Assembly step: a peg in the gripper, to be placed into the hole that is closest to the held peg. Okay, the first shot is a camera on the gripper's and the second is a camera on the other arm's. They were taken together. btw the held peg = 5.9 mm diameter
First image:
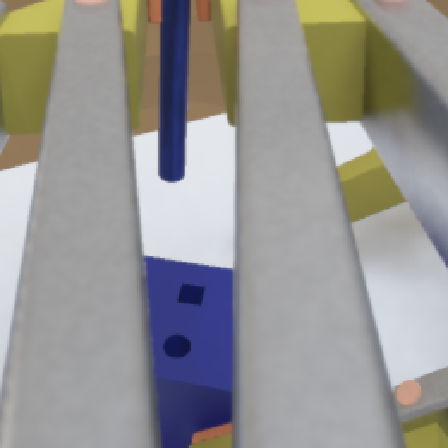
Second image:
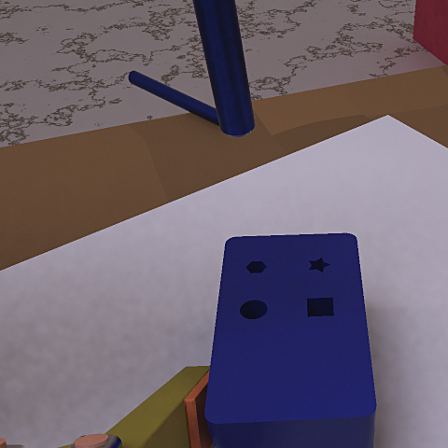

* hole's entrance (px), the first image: (177, 346)
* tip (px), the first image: (171, 176)
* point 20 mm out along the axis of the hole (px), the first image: (173, 271)
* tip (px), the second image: (238, 129)
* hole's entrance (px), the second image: (253, 309)
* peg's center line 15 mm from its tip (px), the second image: (220, 37)
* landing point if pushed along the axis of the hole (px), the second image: (264, 308)
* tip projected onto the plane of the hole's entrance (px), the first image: (178, 337)
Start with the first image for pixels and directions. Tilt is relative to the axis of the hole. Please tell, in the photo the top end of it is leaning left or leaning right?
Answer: right
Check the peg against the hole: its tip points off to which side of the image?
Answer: Left
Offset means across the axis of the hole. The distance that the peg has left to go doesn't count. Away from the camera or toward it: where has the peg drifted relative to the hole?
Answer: Away from it
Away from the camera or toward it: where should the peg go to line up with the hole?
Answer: Toward it
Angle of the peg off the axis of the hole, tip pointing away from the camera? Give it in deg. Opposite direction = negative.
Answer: 3
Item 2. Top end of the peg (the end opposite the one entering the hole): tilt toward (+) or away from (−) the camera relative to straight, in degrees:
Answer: 3°
